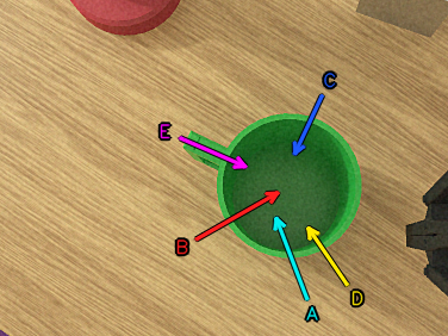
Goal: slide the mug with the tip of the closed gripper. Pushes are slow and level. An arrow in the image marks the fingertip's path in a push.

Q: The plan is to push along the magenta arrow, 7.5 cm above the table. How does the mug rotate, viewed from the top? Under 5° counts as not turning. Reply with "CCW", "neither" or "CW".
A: neither

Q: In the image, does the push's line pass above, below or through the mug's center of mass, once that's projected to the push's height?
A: Through it

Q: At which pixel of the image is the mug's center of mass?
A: (279, 189)

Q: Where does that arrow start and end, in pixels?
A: From (180, 138) to (245, 166)
